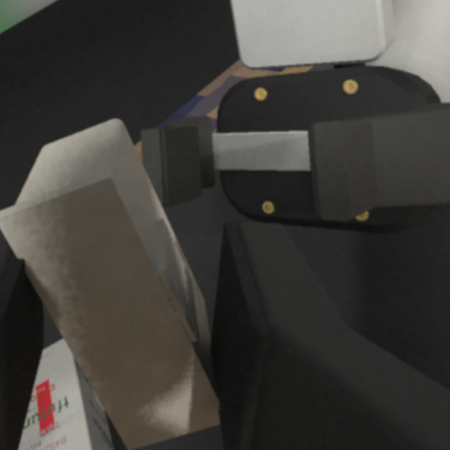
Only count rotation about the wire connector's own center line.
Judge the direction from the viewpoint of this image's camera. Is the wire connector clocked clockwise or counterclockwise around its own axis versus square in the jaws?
Counterclockwise
